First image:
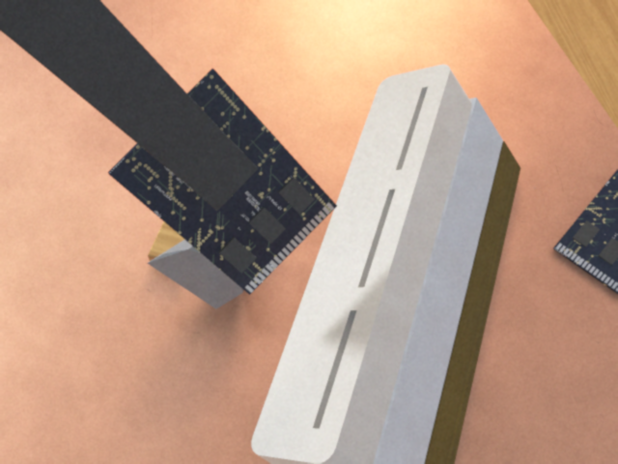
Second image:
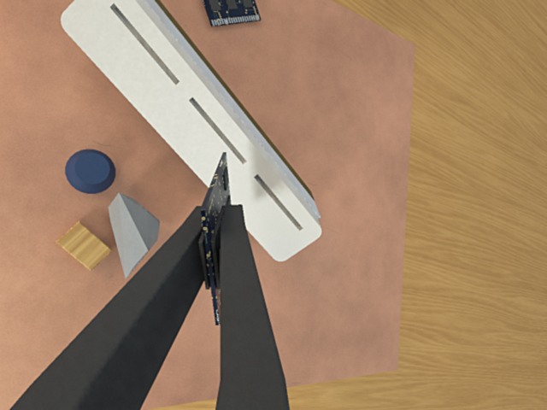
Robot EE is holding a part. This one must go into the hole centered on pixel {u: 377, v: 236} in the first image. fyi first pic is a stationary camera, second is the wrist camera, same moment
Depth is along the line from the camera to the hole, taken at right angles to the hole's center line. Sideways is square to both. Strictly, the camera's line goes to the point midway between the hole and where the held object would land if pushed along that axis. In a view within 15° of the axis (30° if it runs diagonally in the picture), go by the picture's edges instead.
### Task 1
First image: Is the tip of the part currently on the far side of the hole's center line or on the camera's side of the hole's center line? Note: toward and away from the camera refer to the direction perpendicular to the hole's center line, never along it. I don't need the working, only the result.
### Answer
camera's side
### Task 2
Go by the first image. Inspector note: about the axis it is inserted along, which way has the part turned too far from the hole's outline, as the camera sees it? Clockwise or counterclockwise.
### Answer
clockwise
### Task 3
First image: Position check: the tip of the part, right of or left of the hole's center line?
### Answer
left
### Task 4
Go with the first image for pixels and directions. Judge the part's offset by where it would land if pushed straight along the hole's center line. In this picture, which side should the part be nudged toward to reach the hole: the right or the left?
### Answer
It should be nudged toward the right.
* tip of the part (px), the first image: [292, 249]
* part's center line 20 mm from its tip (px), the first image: [259, 216]
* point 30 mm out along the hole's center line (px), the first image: [335, 189]
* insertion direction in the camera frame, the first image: [0.54, 0.56, 0.63]
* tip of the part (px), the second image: [228, 194]
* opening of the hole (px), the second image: [218, 131]
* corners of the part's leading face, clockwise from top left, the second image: [223, 152], [226, 152], [234, 232], [231, 232]
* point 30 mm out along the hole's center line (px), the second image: [211, 144]
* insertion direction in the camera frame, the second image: [-0.03, -0.39, 0.92]
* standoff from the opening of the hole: 29.1 mm
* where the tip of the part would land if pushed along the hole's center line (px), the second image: [233, 176]
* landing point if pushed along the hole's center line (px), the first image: [336, 292]
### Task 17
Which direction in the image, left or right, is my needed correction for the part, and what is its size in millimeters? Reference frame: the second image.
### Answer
Left, 15.7 mm
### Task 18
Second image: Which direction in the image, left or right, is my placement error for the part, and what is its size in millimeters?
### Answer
Right, 15.7 mm
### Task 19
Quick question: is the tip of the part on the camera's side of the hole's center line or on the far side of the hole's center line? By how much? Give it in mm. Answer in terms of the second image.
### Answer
21.3 mm to the far side
